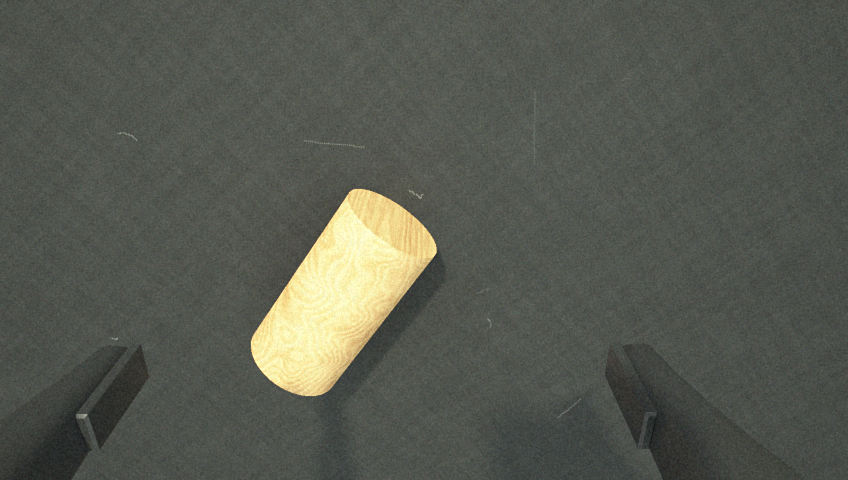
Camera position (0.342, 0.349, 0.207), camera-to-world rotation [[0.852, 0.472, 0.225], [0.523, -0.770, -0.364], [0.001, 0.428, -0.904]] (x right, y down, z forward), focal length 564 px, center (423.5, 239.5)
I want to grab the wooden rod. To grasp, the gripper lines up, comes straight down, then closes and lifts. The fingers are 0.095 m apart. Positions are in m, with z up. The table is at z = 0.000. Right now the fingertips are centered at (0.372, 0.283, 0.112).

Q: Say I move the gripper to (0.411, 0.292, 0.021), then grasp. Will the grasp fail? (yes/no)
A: yes

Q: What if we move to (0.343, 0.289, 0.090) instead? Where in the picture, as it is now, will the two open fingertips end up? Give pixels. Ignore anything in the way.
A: (77, 226) and (495, 224)

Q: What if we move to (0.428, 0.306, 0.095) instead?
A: (434, 349) and (827, 347)

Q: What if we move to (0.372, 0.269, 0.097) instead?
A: (155, 358) and (551, 356)
